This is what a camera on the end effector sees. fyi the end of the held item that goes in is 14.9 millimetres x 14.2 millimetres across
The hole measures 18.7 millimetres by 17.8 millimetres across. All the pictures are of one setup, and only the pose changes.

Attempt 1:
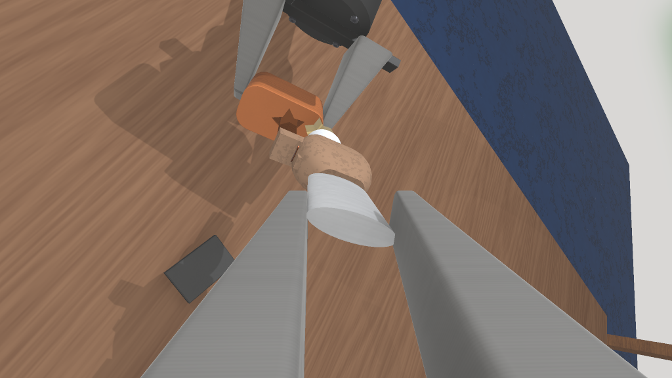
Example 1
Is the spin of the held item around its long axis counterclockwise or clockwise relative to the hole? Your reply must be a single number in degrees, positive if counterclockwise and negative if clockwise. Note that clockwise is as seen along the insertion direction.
-1

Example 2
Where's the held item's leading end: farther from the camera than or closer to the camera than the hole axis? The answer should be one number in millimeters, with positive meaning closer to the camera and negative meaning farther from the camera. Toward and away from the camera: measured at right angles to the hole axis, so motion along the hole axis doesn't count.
-0.1
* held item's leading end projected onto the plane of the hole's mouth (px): (317, 128)

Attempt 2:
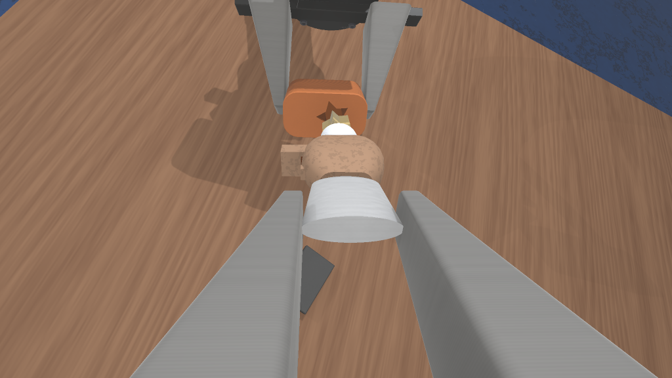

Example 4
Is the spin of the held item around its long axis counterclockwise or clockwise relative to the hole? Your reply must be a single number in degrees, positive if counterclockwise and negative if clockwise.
1

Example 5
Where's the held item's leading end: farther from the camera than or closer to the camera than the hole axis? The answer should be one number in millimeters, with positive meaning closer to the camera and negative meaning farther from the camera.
-1.6
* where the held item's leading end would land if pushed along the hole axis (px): (335, 119)

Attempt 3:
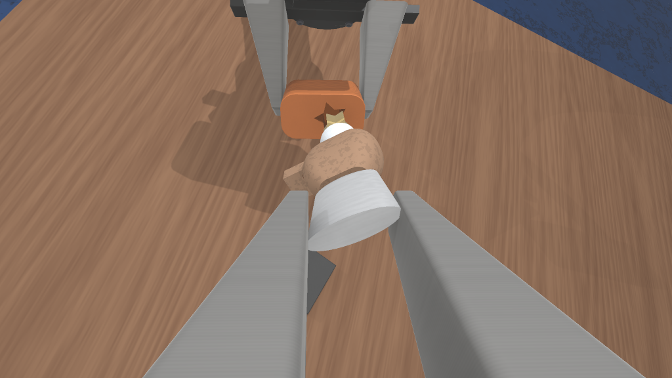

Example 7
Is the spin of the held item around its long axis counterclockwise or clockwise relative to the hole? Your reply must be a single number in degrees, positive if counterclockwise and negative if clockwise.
29

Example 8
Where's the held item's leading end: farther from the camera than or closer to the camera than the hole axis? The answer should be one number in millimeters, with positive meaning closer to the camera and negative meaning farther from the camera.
-1.4
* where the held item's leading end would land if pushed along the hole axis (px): (335, 120)

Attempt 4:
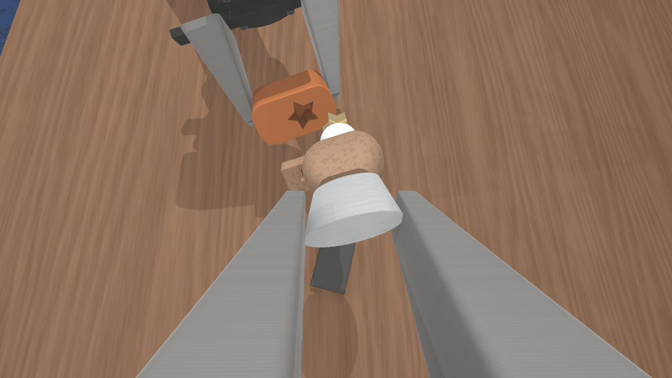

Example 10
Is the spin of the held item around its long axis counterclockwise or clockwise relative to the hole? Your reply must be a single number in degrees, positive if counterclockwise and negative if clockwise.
2

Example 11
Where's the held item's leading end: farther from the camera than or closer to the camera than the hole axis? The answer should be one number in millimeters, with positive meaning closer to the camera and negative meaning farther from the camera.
-6.5
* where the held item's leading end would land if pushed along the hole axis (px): (331, 113)

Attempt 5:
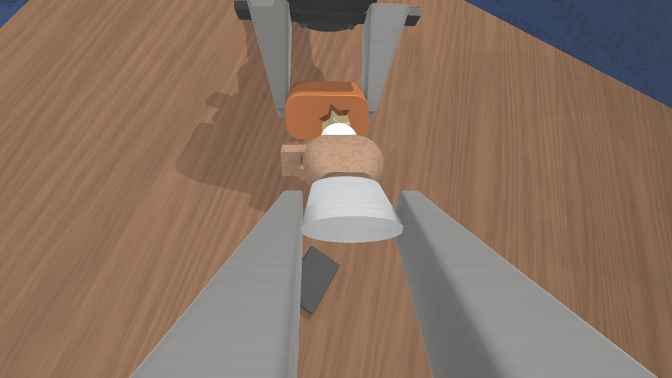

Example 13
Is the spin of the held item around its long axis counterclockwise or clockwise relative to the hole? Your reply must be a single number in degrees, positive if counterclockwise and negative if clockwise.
0

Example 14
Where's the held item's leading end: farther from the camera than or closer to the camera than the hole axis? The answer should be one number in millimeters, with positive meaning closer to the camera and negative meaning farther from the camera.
0.0
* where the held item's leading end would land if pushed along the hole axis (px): (335, 119)

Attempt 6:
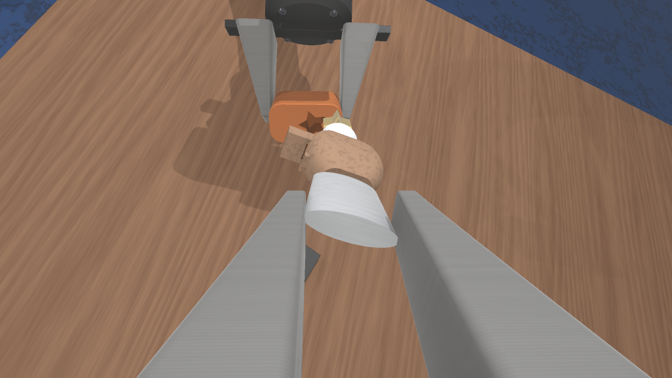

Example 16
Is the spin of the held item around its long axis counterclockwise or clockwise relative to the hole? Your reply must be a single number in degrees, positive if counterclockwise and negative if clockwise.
-21

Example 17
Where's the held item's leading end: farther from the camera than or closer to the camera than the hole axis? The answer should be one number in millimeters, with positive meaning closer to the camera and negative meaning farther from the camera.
11.2
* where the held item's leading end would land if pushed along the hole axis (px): (333, 106)
